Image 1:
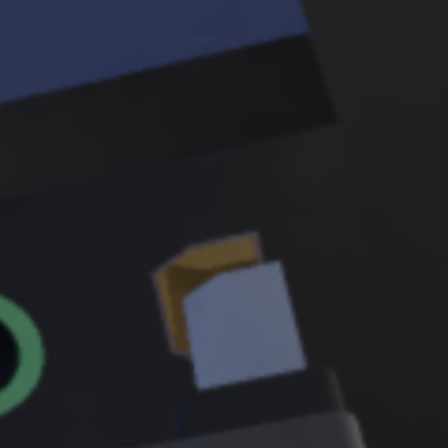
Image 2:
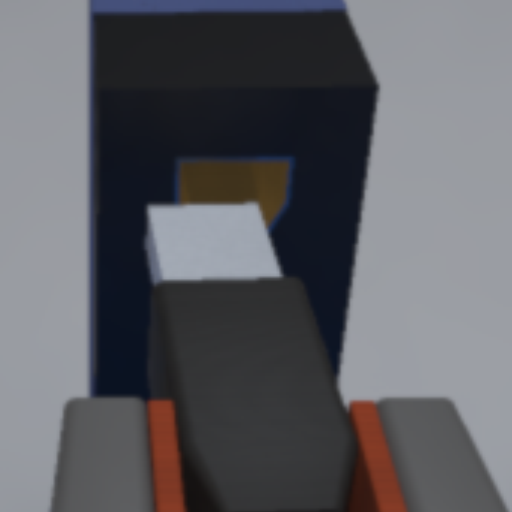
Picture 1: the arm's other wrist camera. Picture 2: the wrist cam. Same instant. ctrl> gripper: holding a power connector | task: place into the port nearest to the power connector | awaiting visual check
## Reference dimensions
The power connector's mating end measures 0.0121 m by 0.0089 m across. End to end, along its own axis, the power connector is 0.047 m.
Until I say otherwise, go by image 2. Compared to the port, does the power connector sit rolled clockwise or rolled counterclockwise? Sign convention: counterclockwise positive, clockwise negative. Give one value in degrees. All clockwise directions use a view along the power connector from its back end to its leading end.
-0.7
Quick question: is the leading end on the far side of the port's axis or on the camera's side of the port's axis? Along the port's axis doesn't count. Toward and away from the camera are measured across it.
Camera's side
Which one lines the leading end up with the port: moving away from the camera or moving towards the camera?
Away
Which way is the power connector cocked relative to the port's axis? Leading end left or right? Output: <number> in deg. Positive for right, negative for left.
-2.8
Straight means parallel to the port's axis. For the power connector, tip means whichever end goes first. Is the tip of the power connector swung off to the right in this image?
No.
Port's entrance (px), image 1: (215,302)
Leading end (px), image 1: (239,324)
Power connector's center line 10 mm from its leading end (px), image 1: (253,392)
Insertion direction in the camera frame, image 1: [0.00, -0.57, 0.82]
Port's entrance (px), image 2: (232,196)
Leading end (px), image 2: (200,238)
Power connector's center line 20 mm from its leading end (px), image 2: (227,346)
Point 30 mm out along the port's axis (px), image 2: (263,349)
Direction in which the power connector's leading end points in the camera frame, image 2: [-0.05, -0.56, 0.83]
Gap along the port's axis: 12 mm
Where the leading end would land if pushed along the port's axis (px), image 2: (191,181)
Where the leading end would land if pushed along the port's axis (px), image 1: (226,255)
